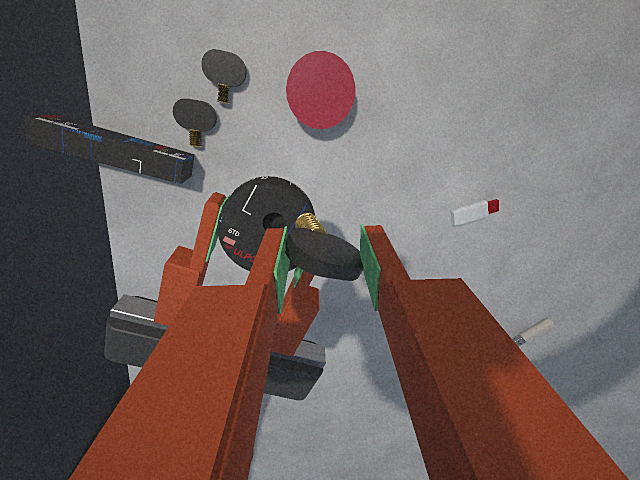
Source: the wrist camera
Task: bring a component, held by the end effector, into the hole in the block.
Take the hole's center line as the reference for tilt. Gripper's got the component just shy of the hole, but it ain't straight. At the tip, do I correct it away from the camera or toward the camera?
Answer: Away
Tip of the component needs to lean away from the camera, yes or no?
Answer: Yes
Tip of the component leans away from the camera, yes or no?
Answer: No
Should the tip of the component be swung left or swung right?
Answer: It should be swung right.
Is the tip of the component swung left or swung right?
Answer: It's swung left.
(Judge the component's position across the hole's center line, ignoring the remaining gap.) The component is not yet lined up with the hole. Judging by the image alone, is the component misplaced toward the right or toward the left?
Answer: Toward the right
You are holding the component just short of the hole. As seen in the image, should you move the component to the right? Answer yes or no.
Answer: No
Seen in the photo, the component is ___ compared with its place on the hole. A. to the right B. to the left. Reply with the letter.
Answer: A
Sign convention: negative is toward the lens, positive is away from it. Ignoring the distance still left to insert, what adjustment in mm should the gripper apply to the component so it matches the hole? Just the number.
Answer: 3.2
